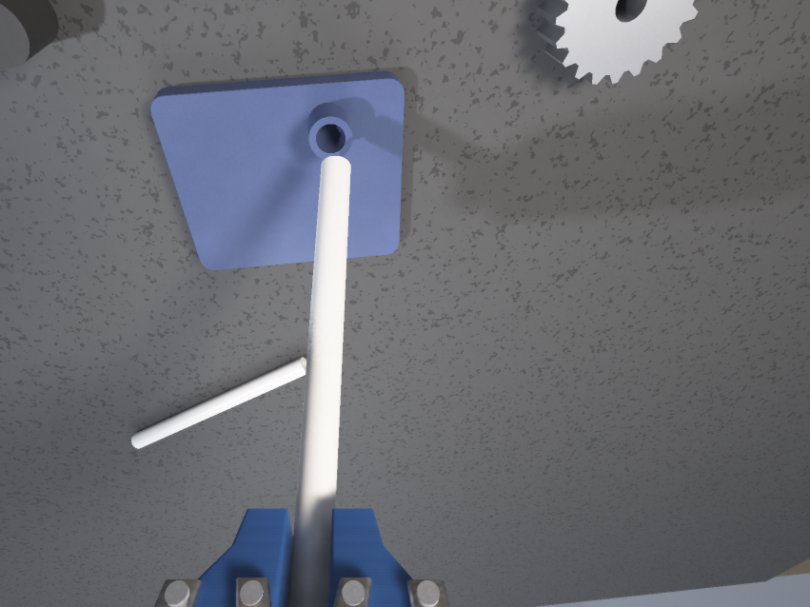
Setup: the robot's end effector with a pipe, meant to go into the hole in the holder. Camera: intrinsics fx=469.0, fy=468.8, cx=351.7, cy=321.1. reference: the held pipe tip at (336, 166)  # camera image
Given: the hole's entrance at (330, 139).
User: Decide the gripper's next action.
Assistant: Tilt the pipe's tail end 10° right and 23° closer to the camera, pivoting on its tip. Shift the pipe 0.0053 m closer to the camera. Then guide it straight in.

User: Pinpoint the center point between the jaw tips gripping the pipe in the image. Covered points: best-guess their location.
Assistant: (312, 532)

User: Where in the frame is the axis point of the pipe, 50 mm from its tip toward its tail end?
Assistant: (328, 296)

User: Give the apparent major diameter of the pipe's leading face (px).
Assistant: 30 px

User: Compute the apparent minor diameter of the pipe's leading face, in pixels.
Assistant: 20 px

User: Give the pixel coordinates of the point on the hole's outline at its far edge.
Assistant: (332, 153)

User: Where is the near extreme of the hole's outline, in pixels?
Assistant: (328, 124)

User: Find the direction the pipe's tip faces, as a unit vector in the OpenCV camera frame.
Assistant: [0.03, -0.92, 0.38]

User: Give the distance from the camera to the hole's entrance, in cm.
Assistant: 17.9 cm

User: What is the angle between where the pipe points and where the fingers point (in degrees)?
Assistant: 27°

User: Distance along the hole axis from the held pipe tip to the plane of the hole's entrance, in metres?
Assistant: 0.0104 m

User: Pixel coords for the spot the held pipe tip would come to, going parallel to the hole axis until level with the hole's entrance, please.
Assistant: (334, 153)

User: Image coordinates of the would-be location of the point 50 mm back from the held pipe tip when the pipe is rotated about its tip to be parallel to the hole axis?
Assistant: (349, 250)
